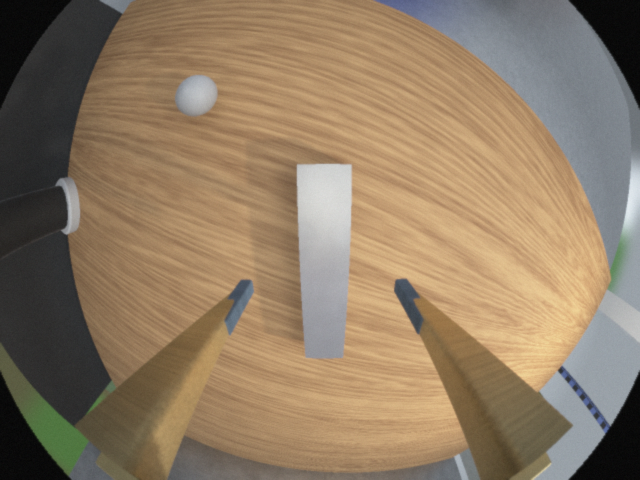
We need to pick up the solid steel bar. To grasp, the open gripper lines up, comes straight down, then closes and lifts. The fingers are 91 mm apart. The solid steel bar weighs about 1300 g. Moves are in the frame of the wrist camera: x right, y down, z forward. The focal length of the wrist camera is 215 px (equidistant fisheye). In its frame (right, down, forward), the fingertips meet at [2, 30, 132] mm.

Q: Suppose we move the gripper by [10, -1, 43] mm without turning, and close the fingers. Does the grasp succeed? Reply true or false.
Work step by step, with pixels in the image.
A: Open fingertips: [280, 275] and [388, 273]
Their height above the table: 15 mm
Way in: clear.
The fingers overlap it by 9 mm from their tips.
Width at the pads: 37 mm
Once gripped, the pads press on it head-on.
Weight: about 1300 g
Center of mass: [324, 275], 2 mm horizontally from the middle of where it's gripped
The pads can hold that.
Answer: true

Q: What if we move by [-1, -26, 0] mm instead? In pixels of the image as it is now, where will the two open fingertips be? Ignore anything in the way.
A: [250, 246] and [393, 245]

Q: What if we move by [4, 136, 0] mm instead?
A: [275, 430] and [379, 429]
